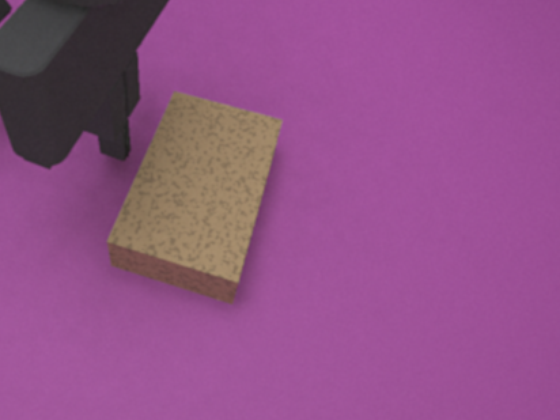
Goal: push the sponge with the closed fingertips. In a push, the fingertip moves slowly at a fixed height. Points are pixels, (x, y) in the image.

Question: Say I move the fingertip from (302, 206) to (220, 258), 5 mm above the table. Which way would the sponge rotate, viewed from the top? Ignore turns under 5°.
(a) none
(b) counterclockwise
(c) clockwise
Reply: c
